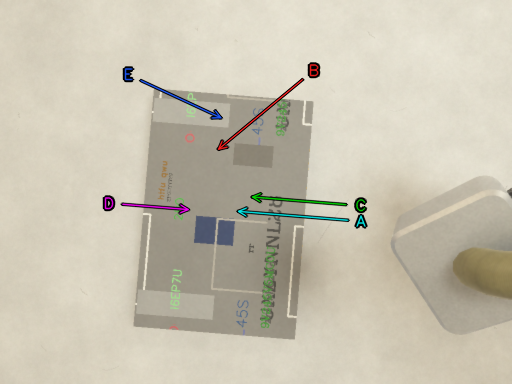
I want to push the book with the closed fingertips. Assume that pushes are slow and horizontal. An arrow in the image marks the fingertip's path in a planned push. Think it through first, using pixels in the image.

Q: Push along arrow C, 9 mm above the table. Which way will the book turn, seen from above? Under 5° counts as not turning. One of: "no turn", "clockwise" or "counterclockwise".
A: Center of mass: [225, 212]
Path: [346, 204] to [252, 197]
Looking along the push, its line passes 15 mm right of the center of mass.
Pushing on the right turns it counterclockwise.
Answer: counterclockwise
